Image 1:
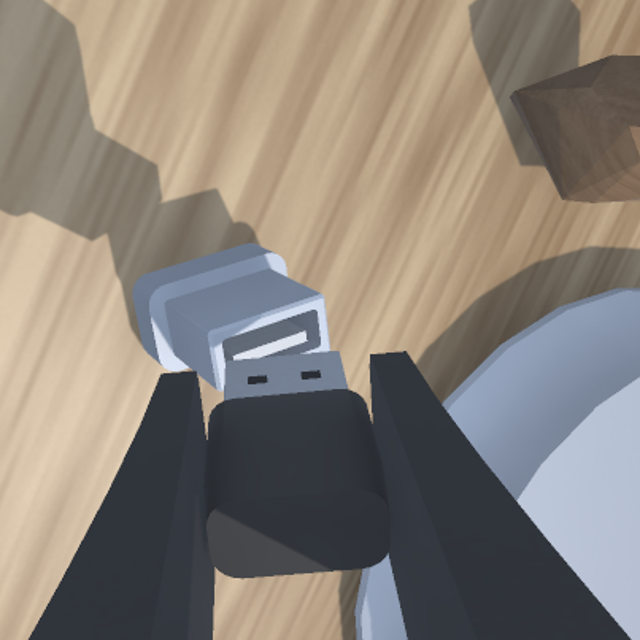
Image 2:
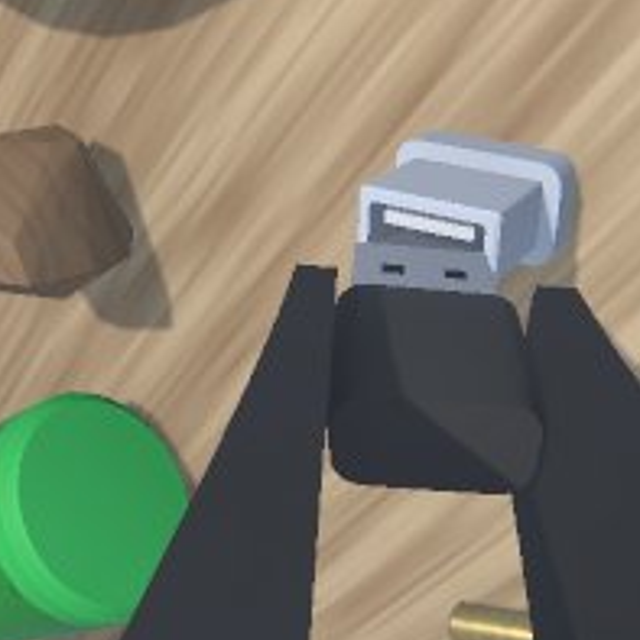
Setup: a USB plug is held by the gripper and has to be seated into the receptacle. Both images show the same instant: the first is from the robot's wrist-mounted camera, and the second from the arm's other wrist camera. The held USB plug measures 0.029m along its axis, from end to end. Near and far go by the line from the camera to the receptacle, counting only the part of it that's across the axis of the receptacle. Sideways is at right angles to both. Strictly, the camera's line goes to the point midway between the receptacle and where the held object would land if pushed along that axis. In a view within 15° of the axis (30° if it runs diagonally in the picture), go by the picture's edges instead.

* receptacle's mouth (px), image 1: (272, 343)
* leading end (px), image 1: (283, 374)
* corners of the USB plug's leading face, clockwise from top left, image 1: (225, 359), (339, 349), (342, 388), (229, 398)
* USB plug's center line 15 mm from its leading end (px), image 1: (290, 443)
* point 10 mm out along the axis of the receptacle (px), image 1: (318, 372)
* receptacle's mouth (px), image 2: (424, 236)
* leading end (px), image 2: (418, 269)
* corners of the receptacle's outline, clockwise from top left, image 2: (369, 200), (485, 225), (481, 272), (367, 246)
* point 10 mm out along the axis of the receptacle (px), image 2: (379, 267)
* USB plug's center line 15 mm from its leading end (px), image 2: (426, 345)
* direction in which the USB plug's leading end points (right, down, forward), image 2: [0.01, -0.39, 0.92]
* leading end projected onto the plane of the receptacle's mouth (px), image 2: (453, 243)
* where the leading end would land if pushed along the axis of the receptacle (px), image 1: (249, 350)

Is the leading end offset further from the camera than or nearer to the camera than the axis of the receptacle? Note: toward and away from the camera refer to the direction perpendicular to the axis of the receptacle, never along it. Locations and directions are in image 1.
nearer

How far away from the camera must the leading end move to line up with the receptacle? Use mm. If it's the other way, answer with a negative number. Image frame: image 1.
2

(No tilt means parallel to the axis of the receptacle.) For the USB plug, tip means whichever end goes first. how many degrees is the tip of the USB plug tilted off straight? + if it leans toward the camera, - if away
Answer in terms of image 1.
-20°

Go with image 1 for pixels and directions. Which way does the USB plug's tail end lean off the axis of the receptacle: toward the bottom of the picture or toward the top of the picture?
down

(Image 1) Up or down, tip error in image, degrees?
Up 18°
